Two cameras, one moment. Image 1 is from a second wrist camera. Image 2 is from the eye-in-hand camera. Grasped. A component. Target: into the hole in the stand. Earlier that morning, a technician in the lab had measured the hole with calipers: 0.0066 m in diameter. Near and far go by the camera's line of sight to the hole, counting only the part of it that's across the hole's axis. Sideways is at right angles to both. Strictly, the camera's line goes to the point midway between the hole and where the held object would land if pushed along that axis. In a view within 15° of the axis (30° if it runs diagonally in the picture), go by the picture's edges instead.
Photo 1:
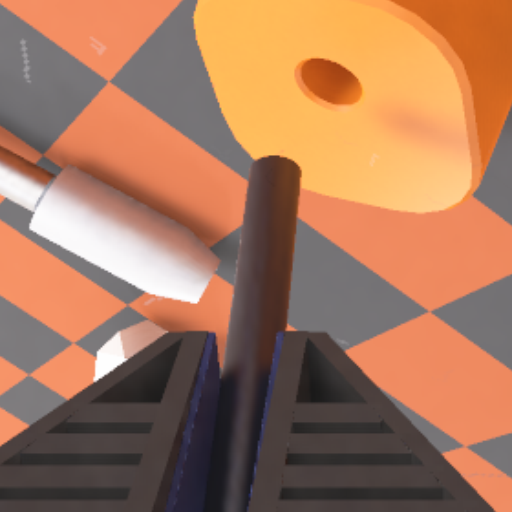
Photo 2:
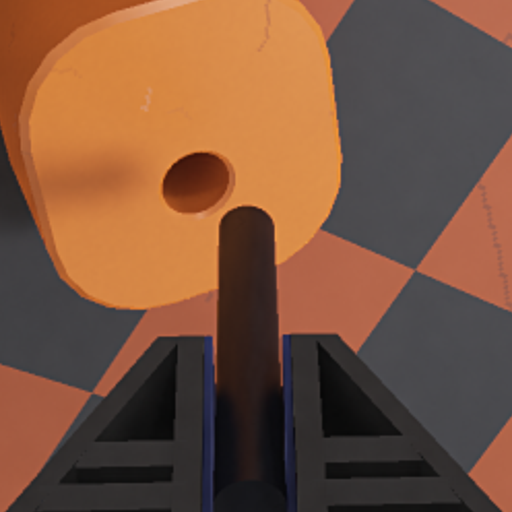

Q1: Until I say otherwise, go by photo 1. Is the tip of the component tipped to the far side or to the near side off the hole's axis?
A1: far side
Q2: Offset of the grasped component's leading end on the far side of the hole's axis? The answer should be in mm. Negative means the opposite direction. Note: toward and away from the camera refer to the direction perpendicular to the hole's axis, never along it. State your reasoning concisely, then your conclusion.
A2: Photo 1: tip at [275, 171], hole at [329, 85]
Photo 2: tip at [246, 228], hole at [197, 185]
Let g be the gap along the axis, d the offset away from photo 1's camera, and s the offset to the right in photo 1
s ≈ -0.5 mm
In photo 1 it looks 9.5 mm out along the axis: 0.8 g + 0.6 d = 9.5
In photo 2 it looks 5.4 mm out along the axis: 0.58 g - 0.55 d - 0.59 s = 5.4
Solving: g = 10.5 mm, d = 1.8 mm
Final answer: 1.8
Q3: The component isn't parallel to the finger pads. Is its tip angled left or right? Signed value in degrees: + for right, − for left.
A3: 0
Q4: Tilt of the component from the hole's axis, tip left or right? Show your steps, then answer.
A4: Tip at [275, 171]
30 mm back along its center line: [238, 489]
If it were straight, that would be at [110, 467]
The difference has a component of 121.4 px right
At about 13.16 px/mm, that's 121.4 / 13.16 = 9.2 mm
Its rear end leans asin(9.2 / 30) = 18° that way, so its tip points left
Final answer: left
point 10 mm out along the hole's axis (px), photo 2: [233, 242]
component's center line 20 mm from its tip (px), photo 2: [248, 380]
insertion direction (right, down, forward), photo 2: [-0.35, -0.45, 0.82]
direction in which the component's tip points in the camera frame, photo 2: [-0.02, -0.49, 0.87]
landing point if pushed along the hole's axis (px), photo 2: [208, 170]
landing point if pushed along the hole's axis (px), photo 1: [320, 92]
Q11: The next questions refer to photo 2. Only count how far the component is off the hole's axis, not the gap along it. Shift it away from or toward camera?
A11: Away
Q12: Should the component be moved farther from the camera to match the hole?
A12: Yes
